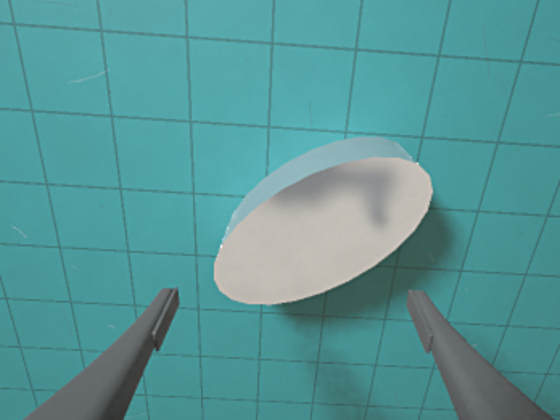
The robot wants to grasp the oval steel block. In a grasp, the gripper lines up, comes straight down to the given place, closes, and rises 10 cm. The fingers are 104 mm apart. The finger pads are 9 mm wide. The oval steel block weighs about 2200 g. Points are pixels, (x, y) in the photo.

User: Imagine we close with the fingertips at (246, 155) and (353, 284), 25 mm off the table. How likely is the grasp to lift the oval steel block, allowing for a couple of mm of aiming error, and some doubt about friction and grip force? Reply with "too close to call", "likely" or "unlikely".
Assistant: too close to call
